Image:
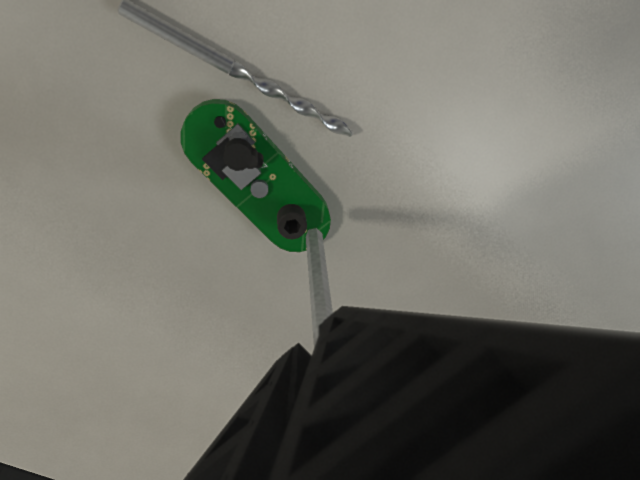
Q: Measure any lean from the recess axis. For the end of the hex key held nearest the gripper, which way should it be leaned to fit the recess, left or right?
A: right
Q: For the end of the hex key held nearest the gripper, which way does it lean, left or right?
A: left
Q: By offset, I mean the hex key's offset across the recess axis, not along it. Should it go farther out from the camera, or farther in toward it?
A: Farther in toward the camera, 1.7 mm.
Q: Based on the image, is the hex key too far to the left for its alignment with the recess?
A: No
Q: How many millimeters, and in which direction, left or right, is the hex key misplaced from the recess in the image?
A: 5.7 mm, right
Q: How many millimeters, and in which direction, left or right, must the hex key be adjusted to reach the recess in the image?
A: 5.7 mm, left
